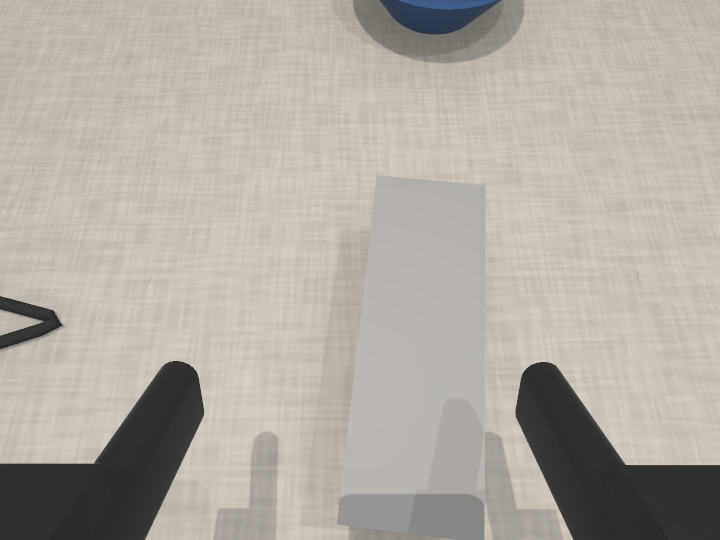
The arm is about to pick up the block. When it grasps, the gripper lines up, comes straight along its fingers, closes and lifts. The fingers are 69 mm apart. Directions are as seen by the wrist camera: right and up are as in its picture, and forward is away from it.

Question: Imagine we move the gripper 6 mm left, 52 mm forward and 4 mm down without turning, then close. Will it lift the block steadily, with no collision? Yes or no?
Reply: No

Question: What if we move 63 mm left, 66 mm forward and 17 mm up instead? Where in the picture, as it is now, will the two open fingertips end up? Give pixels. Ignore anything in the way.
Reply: [97, 296] and [284, 297]

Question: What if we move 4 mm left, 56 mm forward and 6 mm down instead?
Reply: [247, 363] and [446, 364]

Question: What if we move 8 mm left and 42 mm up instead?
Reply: [165, 198] and [477, 199]

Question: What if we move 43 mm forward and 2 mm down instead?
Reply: [251, 358] and [468, 359]
